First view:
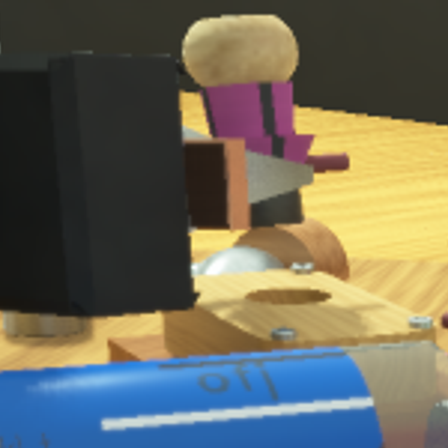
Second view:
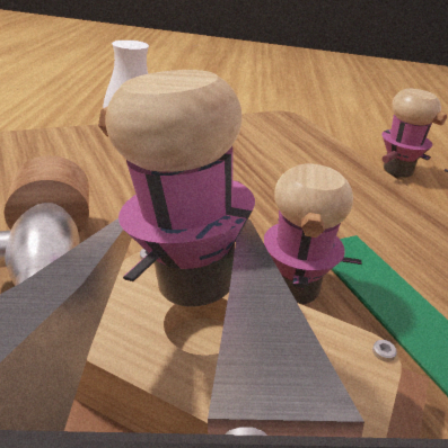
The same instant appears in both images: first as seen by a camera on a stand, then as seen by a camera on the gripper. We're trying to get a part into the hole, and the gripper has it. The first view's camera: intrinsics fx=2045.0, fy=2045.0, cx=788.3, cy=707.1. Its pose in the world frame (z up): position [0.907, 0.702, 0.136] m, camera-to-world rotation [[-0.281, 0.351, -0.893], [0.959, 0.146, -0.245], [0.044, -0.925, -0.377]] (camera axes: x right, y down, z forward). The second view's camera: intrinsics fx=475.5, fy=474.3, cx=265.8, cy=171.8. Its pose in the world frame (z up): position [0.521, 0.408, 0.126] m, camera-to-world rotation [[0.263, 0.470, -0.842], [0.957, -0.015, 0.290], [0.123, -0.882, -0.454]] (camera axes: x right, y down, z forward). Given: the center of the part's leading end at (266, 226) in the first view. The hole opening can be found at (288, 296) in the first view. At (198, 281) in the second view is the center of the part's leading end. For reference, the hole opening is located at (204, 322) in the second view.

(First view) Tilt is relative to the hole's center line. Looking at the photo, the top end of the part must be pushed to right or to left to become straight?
right

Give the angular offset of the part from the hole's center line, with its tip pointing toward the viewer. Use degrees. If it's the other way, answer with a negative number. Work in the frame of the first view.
8.8

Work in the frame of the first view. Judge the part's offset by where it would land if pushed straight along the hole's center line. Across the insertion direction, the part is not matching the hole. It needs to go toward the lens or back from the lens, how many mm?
Back from the lens, 1.6 mm.
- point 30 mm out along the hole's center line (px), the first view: (283, 179)
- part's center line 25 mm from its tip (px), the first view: (251, 126)
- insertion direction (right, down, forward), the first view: [-0.04, 0.93, 0.38]
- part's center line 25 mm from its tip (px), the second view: (186, 193)
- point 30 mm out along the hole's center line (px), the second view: (212, 233)
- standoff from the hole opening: 18.2 mm
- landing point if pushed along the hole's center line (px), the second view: (194, 334)
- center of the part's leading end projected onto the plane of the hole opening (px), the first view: (270, 297)

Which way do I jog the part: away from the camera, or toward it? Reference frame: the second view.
away

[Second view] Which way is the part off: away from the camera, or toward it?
toward

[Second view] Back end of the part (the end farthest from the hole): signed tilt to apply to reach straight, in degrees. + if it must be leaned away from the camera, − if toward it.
-2.9°

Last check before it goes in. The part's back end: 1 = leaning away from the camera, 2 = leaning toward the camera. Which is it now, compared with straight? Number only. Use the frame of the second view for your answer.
1
